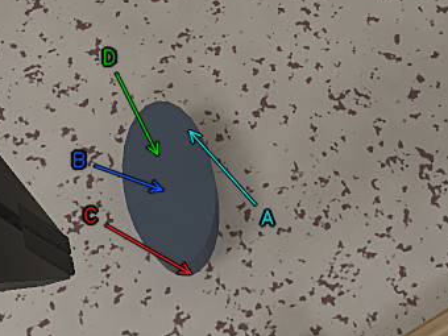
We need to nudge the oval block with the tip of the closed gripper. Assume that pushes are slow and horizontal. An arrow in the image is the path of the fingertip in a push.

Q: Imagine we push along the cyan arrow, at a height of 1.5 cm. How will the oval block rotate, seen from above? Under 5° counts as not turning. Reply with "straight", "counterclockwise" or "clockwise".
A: counterclockwise
